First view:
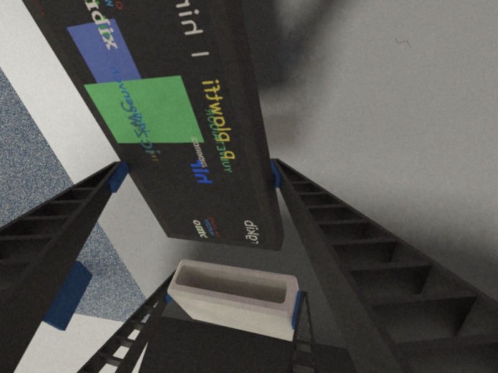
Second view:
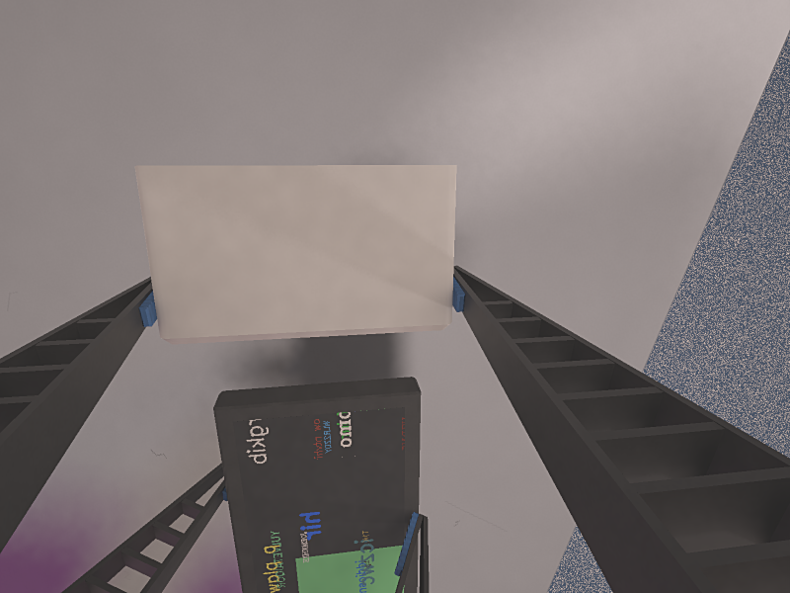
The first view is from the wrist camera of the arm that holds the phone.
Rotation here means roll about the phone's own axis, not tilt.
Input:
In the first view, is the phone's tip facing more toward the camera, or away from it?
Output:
Away
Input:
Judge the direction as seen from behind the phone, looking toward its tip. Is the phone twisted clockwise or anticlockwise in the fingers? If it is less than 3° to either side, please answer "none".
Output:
Clockwise
